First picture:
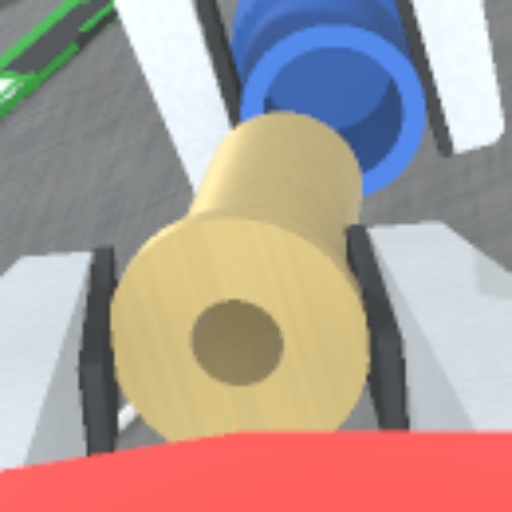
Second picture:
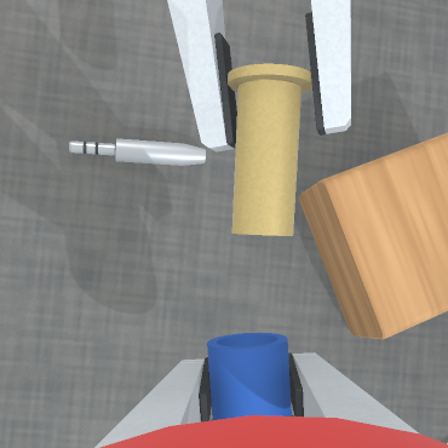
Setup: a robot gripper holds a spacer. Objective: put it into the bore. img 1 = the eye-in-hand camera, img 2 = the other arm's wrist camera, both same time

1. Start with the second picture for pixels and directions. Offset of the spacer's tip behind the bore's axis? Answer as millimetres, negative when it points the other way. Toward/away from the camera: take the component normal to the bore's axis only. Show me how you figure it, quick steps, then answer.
The second picture: tip at [262, 234], bore at [247, 340]
The first picture: tip at [284, 186], bore at [332, 114]
Let g be the gap along the axis, d the offset away from the second picture's camera, and s the offset to the right in the second picture
s ≈ 4.7 mm
In the second picture it looks 22.6 mm out along the axis: 0.98 g + 0.2 d = 22.6
In the first picture it looks 5.6 mm out along the axis: 0.27 g + 0.95 d + 0.12 s = 5.6
Solving: g = 23.3 mm, d = -1.3 mm
So: -1.3
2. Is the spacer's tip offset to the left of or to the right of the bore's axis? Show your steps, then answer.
Tip at [262, 234], bore at [247, 340]
Gap along the axis ≈ 23.3 mm
Pushed straight in, it lands at [268, 340]
Its miss has a component of 21.4 px to the right
Scale that way ≈ 4.5 px/mm
Offset = 21.4 / 4.5 = 4.8 mm
So: Right
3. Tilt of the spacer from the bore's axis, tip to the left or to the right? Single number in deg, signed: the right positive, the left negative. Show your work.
Tip at [262, 234]
30 mm back along its center line: [269, 91]
If it were straight, that would be at [254, 92]
The difference has a component of 15.5 px to the right
At about 4.77 px/mm, that's 15.5 / 4.77 = 3.2 mm
Its back end leans asin(3.2 / 30) = 6° that way, so its tip points to the left
So: -6
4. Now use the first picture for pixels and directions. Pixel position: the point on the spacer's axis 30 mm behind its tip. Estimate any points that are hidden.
[242, 325]
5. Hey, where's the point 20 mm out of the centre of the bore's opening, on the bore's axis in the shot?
[341, 176]
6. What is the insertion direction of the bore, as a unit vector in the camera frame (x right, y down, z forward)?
[0.08, -0.23, 0.97]
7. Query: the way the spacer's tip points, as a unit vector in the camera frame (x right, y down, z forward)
[0.19, -0.24, 0.95]
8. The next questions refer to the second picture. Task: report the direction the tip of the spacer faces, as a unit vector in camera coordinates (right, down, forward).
[-0.04, 0.99, 0.12]
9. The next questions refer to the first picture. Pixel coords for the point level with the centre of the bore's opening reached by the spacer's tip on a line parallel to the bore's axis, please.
[282, 113]
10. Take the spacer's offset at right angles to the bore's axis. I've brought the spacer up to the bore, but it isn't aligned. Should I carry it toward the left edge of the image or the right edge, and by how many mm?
The right edge, 4.9 mm
